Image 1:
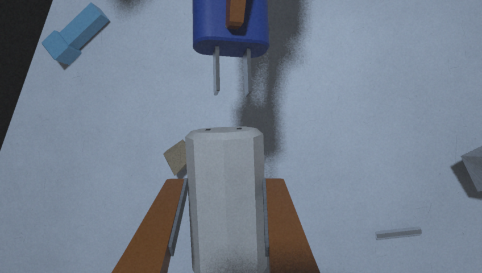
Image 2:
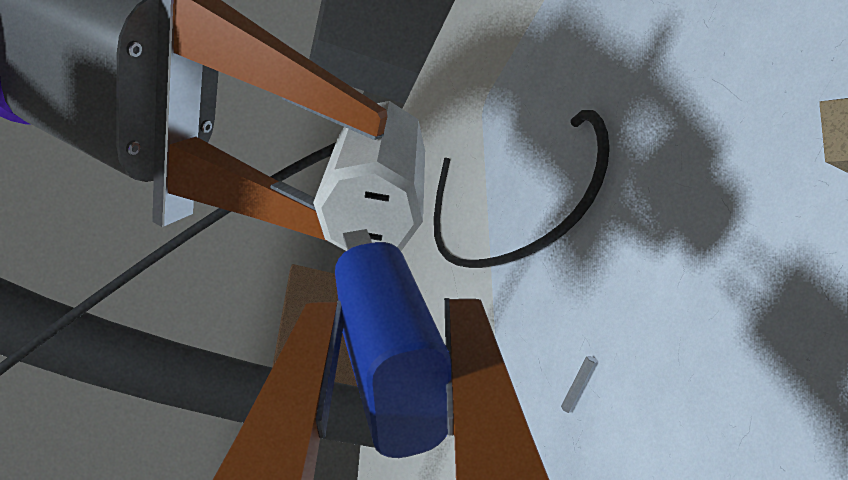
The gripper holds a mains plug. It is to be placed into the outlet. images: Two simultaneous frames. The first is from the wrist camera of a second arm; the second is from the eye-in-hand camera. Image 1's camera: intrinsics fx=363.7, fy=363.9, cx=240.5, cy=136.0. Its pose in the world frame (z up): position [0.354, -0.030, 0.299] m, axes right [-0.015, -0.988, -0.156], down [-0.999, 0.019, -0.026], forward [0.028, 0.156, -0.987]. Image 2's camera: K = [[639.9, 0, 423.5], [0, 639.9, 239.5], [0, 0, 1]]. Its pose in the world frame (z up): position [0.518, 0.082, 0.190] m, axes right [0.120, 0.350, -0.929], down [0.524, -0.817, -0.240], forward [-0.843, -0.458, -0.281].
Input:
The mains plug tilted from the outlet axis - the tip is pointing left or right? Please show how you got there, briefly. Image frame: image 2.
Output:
Tip at (356, 252)
50 mm back along its center line: (404, 385)
If it were straight, that would be at (330, 380)
The difference has a component of 75.0 px right
At about 5.02 px/mm, that's 75.0 / 5.02 = 14.9 mm
Its back end leans asin(14.9 / 50) = 17° that way, so its tip points left
=> left
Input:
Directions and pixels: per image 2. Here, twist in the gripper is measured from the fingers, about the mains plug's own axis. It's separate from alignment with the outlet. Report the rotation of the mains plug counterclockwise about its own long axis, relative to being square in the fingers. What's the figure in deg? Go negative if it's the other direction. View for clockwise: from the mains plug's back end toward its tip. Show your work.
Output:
Across its tip, its midline runs from (345, 254) to (368, 250)
Square in the fingers, that would run from (345, 255) to (368, 250)
So it's rolled about 1° clockwise
=> -1
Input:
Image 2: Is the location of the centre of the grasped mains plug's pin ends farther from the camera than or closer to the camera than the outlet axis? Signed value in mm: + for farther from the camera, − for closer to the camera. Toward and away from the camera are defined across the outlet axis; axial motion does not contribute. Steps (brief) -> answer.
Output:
Image 2: tip at (356, 252), outlet at (373, 216)
Image 1: tip at (232, 94), outlet at (223, 129)
Let g be the gap along the axis, d the offset away from image 2's camera, and s the offset to the right in image 2
s ≈ -2.6 mm
In image 2 it looks 10.2 mm out along the axis: 0.46 g + 0.89 d + 0.01 s = 10.2
In image 1 it looks 13.7 mm out along the axis: 1.0 g - 0.01 d + 0.09 s = 13.7
Solving: g = 14.0 mm, d = 4.3 mm
=> 4.3
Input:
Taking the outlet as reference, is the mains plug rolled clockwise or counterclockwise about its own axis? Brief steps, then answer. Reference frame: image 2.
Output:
Across its tip, its midline runs from (345, 254) to (368, 250)
Matched to the outlet, that would run from (345, 252) to (368, 252)
So it's rolled about 13° counterclockwise
=> counterclockwise
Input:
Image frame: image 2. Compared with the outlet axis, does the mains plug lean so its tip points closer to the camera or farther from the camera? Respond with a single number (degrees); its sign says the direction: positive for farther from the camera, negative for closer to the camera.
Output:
0
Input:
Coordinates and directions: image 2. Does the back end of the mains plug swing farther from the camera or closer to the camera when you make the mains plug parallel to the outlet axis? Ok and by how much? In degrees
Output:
0°
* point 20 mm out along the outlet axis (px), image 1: (221, 79)
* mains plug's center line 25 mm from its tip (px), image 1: (231, 35)
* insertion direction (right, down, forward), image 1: [0.04, 0.99, 0.11]
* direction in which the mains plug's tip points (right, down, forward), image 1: [0.03, 0.98, -0.19]
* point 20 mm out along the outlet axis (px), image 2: (367, 252)
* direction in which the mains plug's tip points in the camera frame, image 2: [-0.28, -0.52, 0.81]
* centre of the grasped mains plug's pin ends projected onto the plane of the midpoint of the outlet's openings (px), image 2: (362, 227)
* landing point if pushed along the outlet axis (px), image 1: (234, 129)
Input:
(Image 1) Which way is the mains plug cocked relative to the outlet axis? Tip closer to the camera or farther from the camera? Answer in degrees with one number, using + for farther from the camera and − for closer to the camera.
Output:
-17
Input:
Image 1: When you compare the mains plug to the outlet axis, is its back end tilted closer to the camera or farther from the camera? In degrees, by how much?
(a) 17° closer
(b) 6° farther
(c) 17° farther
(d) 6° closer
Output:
c
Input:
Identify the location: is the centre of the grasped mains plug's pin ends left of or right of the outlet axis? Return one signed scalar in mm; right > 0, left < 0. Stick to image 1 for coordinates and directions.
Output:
4.2
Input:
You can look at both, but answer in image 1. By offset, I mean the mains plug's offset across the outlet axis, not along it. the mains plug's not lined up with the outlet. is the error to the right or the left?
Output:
to the right
